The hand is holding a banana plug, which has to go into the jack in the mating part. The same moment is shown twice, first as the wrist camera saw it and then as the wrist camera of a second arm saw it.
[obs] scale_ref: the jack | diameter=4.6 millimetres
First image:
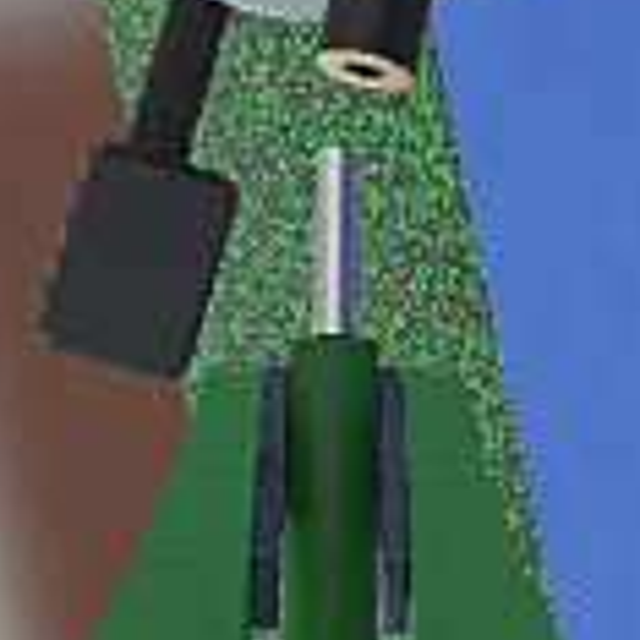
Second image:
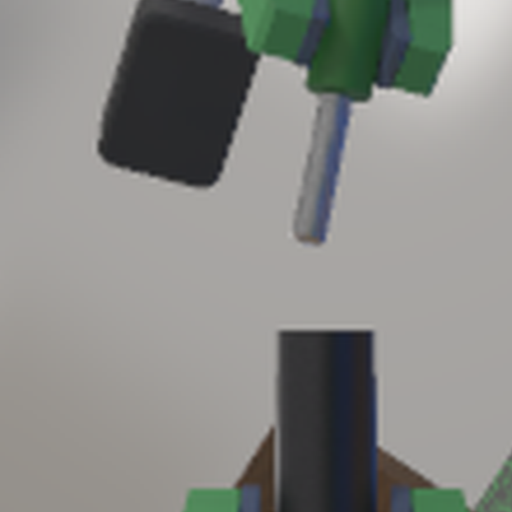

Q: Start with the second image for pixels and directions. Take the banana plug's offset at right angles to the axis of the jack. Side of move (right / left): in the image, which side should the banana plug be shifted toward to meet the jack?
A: Right

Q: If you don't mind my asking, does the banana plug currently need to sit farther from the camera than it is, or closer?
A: closer

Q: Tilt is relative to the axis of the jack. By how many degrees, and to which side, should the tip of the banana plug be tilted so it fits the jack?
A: 11° to the right

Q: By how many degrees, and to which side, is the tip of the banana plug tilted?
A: 11° to the left
